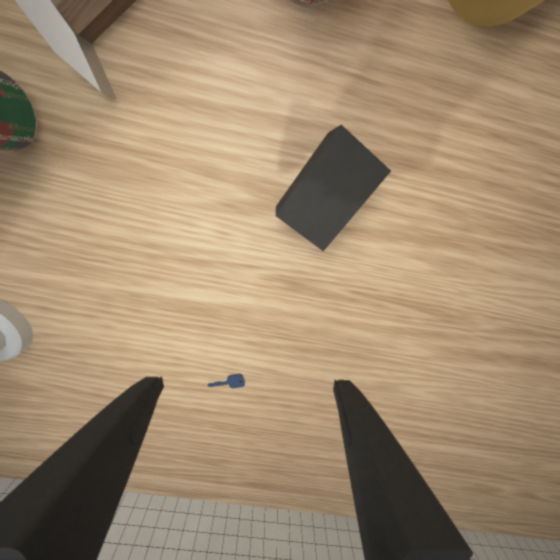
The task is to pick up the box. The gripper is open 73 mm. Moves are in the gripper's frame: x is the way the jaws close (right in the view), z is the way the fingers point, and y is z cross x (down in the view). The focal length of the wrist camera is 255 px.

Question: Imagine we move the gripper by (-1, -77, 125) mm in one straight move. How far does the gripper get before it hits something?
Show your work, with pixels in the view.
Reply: Path of the gripper's tip: (249, 383) to (263, 176)
Height above the table: 203 mm to 77 mm
Nothing is in the way.
Answer: All the way
